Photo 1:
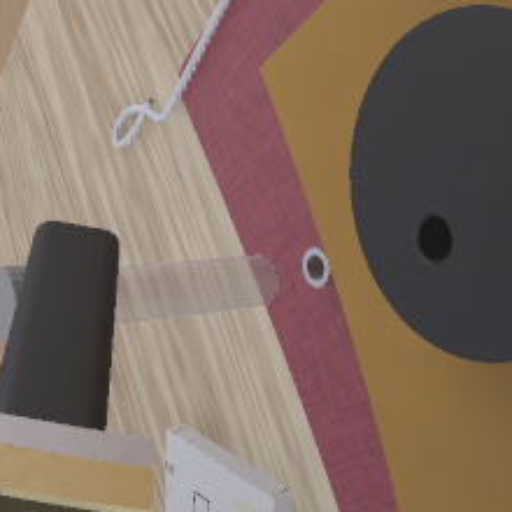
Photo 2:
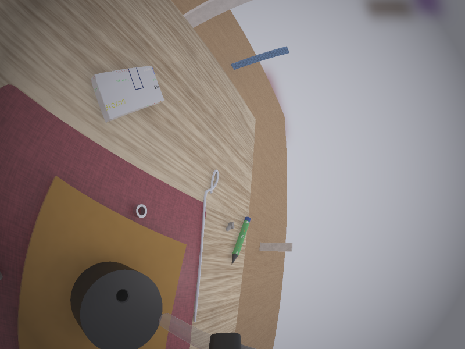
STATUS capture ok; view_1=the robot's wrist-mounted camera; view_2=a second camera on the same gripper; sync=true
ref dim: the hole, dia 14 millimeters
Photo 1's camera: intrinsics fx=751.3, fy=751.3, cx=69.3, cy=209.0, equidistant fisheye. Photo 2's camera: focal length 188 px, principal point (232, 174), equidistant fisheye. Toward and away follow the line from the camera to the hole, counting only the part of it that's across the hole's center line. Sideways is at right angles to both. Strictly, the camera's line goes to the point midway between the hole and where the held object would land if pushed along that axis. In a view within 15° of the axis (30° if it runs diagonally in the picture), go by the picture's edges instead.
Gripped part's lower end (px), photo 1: (263, 280)
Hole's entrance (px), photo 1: (431, 239)
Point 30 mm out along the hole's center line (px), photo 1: (367, 250)
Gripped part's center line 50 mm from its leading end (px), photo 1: (94, 297)
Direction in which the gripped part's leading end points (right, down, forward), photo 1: [0.89, -0.02, 0.46]
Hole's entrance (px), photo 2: (122, 296)
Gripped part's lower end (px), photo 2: (164, 319)
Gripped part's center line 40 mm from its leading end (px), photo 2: (205, 342)
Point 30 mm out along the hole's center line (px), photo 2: (138, 307)
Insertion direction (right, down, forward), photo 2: [-0.88, 0.11, 0.47]
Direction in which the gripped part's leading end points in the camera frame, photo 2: [-0.87, 0.03, 0.49]
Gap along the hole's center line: 66.8 mm
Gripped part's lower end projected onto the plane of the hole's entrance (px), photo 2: (121, 292)
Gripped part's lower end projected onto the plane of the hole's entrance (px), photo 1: (426, 251)
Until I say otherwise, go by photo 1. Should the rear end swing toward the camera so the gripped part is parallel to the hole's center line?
No
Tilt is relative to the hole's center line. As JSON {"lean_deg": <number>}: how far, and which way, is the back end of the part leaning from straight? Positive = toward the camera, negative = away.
{"lean_deg": 4}
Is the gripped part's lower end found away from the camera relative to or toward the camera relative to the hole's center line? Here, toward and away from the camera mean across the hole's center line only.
Away
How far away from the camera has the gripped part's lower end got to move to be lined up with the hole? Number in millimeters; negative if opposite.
-3.0
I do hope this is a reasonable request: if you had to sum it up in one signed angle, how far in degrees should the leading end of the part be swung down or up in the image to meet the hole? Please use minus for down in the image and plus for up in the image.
+2°
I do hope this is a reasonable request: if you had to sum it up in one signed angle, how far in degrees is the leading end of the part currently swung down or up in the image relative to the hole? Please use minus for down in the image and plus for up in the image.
-2°
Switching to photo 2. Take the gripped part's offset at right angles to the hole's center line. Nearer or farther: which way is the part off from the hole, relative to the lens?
Nearer
